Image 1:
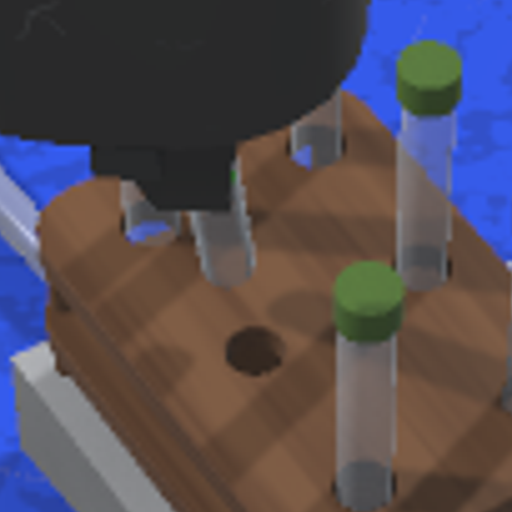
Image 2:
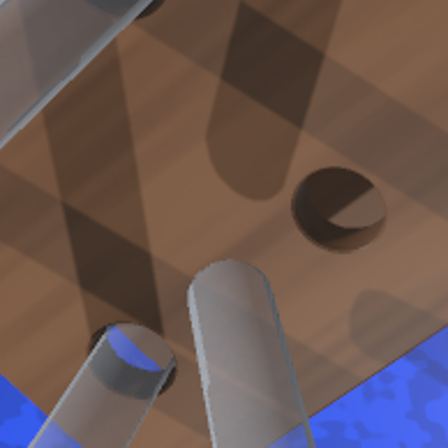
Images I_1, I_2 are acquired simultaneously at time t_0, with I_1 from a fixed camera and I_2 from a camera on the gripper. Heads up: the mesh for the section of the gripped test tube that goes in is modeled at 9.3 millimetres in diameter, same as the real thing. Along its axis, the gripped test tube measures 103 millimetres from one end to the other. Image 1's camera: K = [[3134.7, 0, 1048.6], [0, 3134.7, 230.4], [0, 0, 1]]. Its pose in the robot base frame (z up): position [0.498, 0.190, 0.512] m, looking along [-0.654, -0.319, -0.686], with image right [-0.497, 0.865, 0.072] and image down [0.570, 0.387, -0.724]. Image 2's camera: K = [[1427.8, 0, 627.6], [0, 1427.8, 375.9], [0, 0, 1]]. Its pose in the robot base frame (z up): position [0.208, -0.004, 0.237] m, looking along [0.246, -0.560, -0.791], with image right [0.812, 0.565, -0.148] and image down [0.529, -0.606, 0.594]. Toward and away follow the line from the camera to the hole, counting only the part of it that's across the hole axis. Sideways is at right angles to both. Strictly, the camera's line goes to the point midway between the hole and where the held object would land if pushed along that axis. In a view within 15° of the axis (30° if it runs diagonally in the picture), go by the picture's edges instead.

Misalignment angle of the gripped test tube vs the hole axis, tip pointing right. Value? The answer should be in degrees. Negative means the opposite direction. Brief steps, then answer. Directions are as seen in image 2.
Tip at [229, 293]
20 mm back along its center line: [249, 382]
If it were straight, that would be at [179, 385]
The difference has a component of 61.3 px right
At about 10.1 px/mm, that's 61.3 / 10.1 = 6.1 mm
Its tail end leans asin(6.1 / 20) = 18° that way, so its tip points left
Final answer: -18
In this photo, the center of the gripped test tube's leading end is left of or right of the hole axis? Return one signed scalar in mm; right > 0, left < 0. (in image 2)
-6.9
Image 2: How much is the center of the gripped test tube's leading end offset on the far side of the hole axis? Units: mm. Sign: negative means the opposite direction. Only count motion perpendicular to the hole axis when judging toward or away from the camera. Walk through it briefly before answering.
Image 2: tip at [229, 293], hole at [339, 210]
Image 1: tip at [228, 264], hole at [255, 350]
Let g be the gap along the axis, d the offset away from image 2's camera, and s the offset to the right in image 2
s ≈ -6.9 mm
In image 2 it looks 13.7 mm out along the axis: 0.46 g + 0.89 d + 0.04 s = 13.7
In image 1 it looks -4.4 mm across the axis (right is positive): -0.82 d - 0.58 s = -4.4
Solving: g = 10.6 mm, d = 10.2 mm
Final answer: +10.2
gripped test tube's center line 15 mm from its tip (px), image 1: [223, 238]
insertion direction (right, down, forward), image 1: [-0.18, 0.63, 0.76]
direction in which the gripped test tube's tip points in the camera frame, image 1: [-0.18, 0.32, 0.93]
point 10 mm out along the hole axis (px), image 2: [322, 248]
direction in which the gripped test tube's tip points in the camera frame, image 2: [-0.33, -0.50, 0.80]
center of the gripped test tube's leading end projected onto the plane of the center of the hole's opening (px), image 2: [252, 251]
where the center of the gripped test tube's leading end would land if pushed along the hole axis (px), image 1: [229, 300]
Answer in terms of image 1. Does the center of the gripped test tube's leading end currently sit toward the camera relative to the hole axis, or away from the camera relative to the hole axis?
away
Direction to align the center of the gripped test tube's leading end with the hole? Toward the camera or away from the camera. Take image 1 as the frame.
toward
